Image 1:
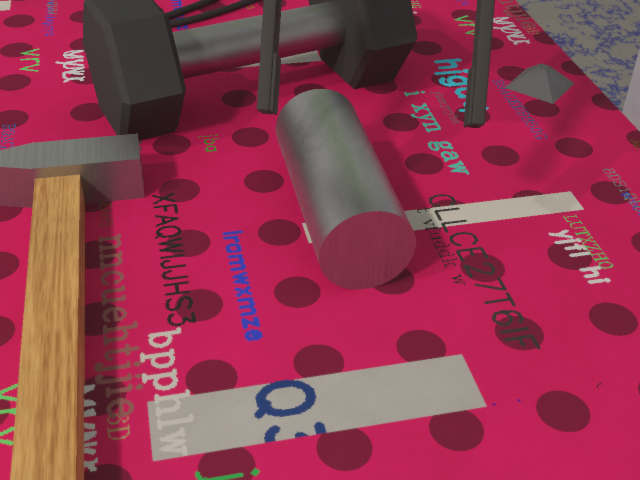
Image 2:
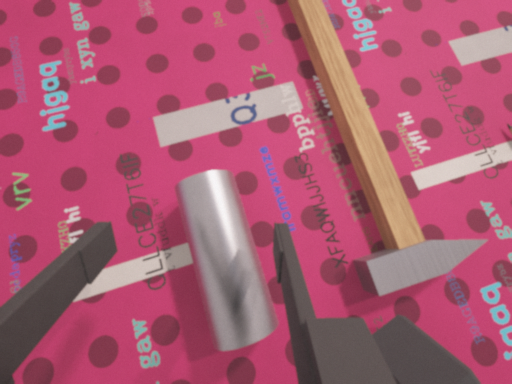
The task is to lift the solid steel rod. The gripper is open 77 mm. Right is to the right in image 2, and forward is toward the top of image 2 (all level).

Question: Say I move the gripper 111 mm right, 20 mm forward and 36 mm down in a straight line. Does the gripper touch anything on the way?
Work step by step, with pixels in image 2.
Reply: Path of the gripper's tip: [195, 236] to [374, 209]
Height above the table: 58 mm to 21 mm
After 45 mm, a finger hits the solid steel rod at [207, 236].
Answer: Yes
